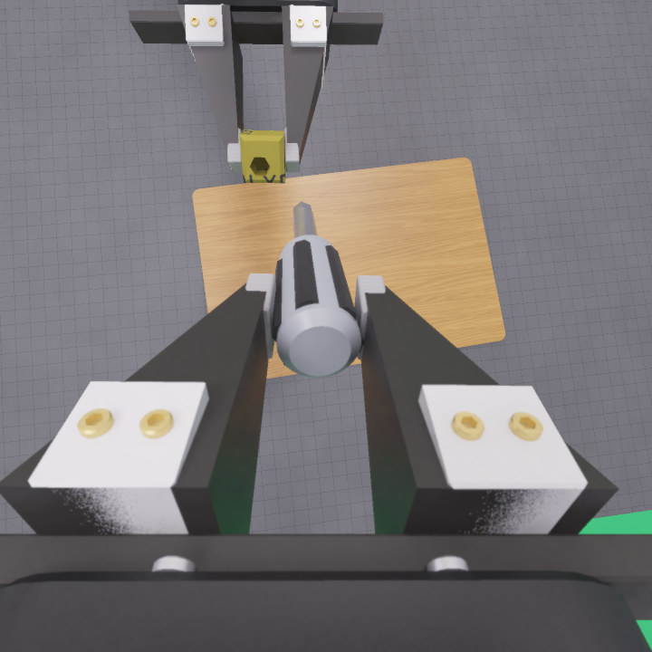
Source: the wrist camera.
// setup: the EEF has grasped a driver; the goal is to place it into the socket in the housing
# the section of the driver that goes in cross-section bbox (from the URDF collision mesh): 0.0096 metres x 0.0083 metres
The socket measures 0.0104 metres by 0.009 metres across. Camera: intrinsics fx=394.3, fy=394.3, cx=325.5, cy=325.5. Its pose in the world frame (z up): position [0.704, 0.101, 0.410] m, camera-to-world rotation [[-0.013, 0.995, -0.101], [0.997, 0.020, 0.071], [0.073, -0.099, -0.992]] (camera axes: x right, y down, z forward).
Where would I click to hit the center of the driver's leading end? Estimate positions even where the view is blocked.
(302, 210)

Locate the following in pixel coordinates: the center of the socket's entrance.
(260, 166)

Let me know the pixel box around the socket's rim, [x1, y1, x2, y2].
[250, 157, 269, 176]

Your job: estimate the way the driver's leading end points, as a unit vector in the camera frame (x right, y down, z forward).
[-0.09, -0.54, 0.84]

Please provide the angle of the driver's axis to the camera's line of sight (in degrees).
16°

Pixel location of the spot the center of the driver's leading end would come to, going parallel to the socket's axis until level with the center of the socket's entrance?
(302, 194)

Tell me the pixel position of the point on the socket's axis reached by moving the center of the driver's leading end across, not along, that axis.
(254, 180)

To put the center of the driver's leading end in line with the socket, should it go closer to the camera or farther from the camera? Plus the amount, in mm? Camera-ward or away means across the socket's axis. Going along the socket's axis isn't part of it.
Closer, 9.2 mm

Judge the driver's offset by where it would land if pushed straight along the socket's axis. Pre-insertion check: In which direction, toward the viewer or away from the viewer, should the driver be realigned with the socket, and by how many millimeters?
Toward the viewer, 9.2 mm

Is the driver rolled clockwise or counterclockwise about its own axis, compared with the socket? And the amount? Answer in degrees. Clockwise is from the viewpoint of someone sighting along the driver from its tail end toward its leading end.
Clockwise, 21°

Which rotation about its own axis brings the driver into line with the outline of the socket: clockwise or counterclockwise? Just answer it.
Counterclockwise

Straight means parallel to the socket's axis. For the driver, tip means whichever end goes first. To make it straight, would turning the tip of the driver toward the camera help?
Yes

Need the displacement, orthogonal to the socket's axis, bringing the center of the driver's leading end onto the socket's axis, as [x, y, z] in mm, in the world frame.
[-9.8, -22.0, 8.6]

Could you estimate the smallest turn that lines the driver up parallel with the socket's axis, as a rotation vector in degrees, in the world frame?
[2, 3, -1]
